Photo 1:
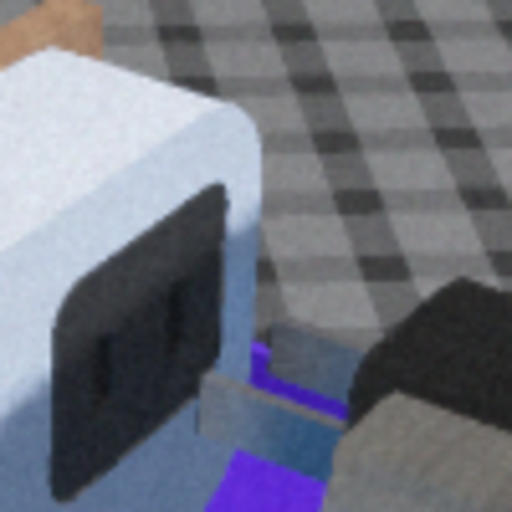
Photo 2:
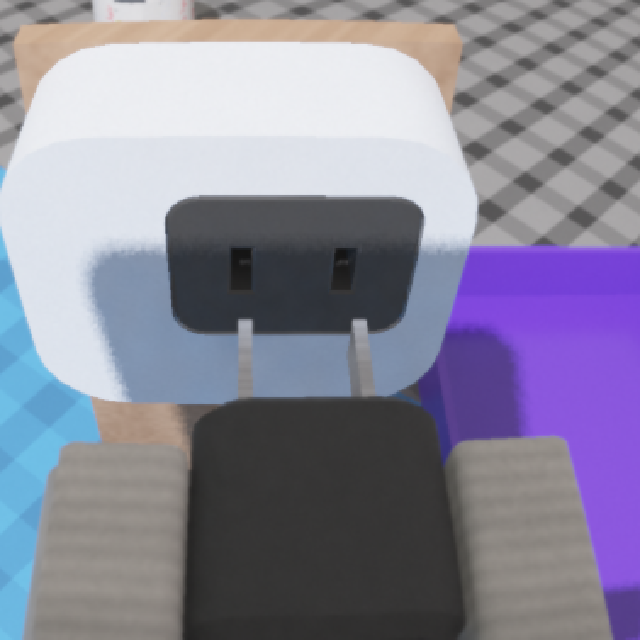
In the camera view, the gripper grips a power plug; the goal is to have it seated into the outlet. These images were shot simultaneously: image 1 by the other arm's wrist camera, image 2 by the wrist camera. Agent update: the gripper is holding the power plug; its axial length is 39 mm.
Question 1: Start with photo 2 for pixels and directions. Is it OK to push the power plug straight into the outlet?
Yes. It's lined up and straight, so push it straight in.
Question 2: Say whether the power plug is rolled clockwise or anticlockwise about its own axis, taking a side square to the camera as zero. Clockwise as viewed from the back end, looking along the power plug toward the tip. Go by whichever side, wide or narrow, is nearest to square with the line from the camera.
Clockwise
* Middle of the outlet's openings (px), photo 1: (141, 341)
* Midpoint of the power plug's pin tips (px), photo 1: (236, 371)
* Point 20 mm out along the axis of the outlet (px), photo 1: (321, 409)
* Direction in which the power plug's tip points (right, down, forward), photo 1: [-0.85, -0.34, 0.39]
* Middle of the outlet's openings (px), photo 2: (292, 271)
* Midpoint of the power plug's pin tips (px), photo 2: (300, 335)
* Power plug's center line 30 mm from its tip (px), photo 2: (313, 584)
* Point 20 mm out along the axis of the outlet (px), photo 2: (300, 407)
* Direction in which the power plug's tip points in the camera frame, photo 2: [0.02, -0.69, 0.72]
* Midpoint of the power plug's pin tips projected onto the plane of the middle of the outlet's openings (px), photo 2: (296, 269)
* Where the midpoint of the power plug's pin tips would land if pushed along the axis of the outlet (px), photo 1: (144, 336)
